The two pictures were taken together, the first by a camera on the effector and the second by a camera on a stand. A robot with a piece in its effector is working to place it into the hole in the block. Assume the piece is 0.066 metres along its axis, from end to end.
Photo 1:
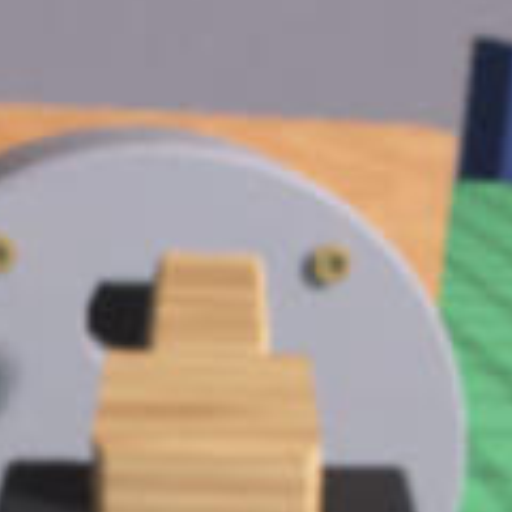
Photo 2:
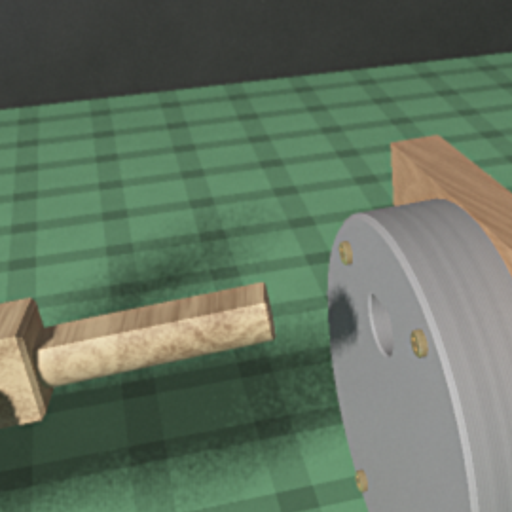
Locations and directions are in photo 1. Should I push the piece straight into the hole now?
Not yet. Swing the piece's rear end 13 deg right and 6 deg toward the top of the picture, pivoting on its tip. Twist it 4 deg clockwise, as seen from its rear end. Shift the piece 3.8 mm left and 10.4 mm toward the bottom of the picture. Then guide it straight in.
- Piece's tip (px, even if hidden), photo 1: (209, 281)
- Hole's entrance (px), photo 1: (140, 318)
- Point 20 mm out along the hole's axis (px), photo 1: (170, 357)
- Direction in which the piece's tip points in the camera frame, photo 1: [0.00, -0.36, 0.93]
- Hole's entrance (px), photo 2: (380, 322)
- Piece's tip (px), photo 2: (269, 308)
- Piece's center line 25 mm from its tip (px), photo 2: (146, 334)
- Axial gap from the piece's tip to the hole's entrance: 24.6 mm
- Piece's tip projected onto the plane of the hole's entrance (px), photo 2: (382, 284)
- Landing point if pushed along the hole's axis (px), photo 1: (167, 240)
